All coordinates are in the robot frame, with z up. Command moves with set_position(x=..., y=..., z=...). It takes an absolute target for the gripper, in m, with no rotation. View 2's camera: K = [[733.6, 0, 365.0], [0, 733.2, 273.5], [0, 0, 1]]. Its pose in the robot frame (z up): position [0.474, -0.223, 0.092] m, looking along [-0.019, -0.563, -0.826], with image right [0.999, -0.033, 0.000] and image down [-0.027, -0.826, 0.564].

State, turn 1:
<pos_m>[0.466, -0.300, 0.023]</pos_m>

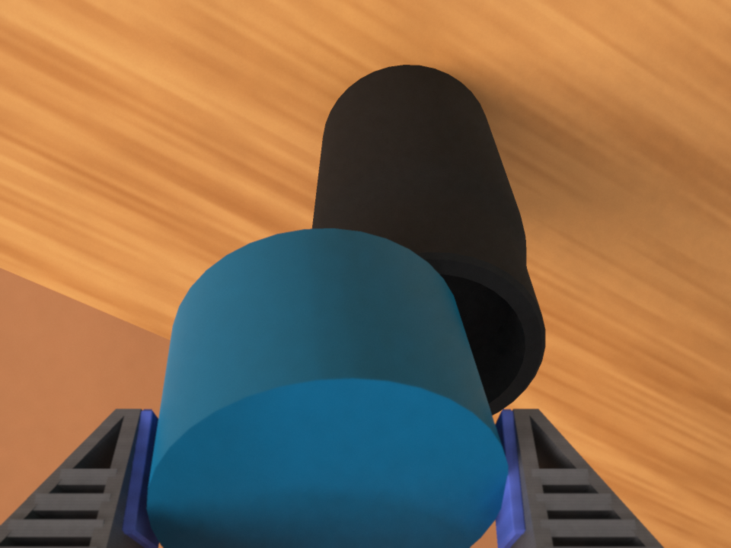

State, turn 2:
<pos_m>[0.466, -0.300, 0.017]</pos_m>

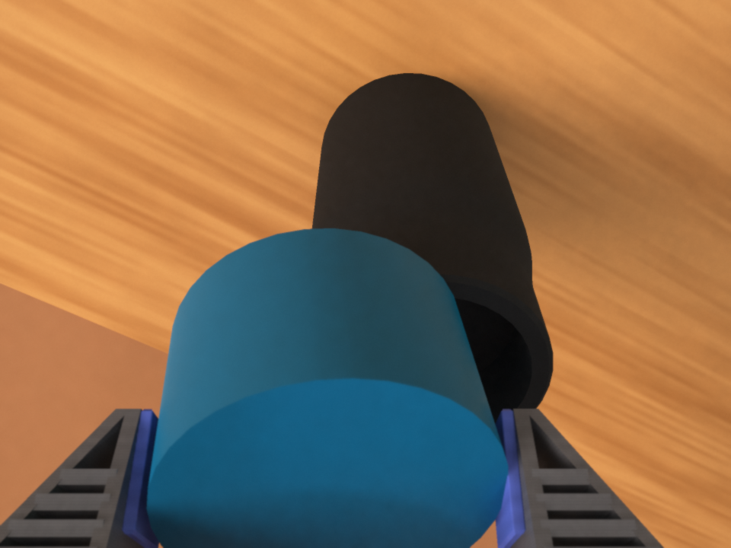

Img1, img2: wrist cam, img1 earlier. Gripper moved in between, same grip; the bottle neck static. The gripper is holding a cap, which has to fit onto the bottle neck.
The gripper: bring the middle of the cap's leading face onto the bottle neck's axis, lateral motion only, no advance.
set_position(x=0.485, y=-0.311, z=0.017)
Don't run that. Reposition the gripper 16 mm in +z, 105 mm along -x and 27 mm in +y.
set_position(x=0.361, y=-0.273, z=0.033)
